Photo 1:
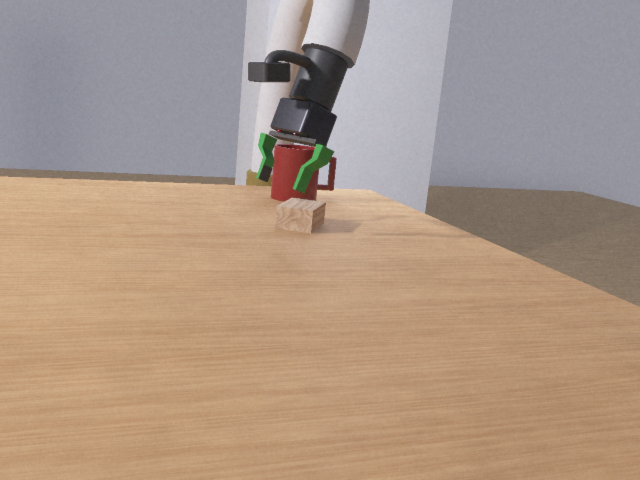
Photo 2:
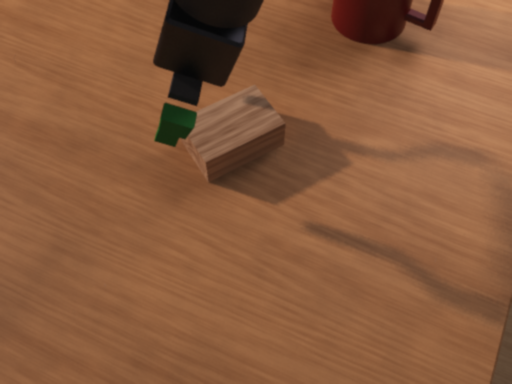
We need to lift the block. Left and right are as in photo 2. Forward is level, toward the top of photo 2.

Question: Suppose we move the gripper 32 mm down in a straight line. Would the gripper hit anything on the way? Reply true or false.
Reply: false
